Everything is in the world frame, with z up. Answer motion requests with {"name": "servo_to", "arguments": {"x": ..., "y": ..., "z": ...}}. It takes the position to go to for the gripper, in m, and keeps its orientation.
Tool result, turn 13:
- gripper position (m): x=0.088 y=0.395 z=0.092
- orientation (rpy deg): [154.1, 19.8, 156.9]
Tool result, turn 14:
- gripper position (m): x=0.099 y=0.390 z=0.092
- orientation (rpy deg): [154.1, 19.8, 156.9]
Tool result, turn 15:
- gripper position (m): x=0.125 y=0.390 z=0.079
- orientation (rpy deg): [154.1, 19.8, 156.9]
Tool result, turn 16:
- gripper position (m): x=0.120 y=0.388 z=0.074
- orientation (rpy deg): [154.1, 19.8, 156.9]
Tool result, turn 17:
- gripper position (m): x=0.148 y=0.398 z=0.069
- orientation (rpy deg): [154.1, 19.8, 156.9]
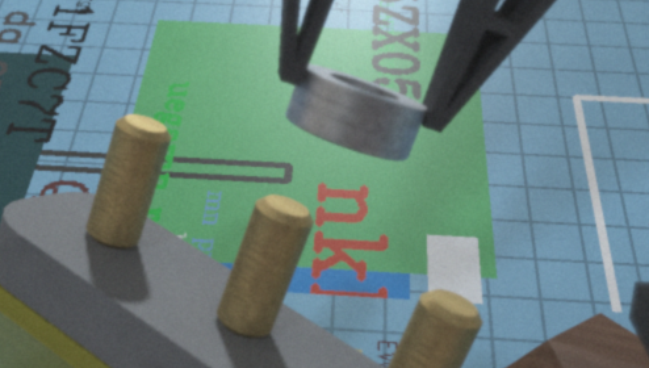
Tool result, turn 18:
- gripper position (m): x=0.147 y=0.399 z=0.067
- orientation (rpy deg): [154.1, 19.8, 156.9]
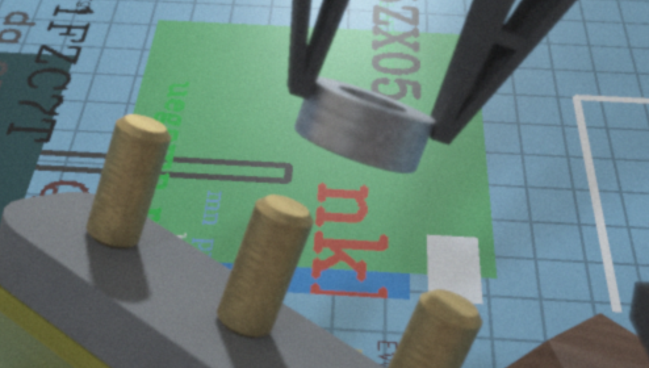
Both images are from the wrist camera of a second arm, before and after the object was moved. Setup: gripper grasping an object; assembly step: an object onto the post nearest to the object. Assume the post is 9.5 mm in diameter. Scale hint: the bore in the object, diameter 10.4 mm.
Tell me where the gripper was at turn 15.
x=0.125 y=0.390 z=0.079
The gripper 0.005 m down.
{"name": "servo_to", "arguments": {"x": 0.147, "y": 0.399, "z": 0.062}}
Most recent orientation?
[154.1, 19.8, 156.9]
